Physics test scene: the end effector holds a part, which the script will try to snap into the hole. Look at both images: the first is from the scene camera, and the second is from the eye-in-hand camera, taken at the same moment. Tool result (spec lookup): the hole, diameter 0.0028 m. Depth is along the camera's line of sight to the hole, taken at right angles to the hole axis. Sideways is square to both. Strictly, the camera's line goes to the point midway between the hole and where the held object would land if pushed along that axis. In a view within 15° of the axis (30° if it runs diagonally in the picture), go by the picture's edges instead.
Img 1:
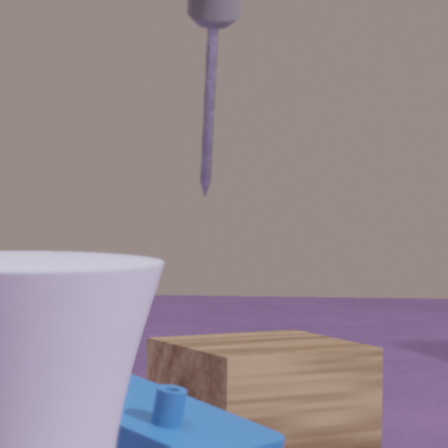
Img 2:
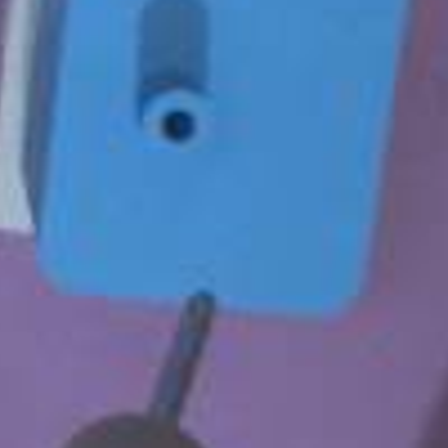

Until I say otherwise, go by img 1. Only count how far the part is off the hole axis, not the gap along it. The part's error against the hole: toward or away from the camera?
Toward
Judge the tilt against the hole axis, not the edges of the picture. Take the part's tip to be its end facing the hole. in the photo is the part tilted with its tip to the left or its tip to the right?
right
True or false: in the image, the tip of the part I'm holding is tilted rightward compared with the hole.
True
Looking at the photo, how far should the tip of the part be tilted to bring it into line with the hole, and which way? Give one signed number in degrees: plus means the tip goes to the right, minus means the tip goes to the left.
-6°
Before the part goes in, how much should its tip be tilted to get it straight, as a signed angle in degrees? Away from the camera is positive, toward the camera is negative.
-12°
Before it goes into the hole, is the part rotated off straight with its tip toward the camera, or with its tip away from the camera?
It's rotated with its tip away from the camera.
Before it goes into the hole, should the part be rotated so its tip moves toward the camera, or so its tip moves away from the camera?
It should be rotated so its tip moves toward the camera.
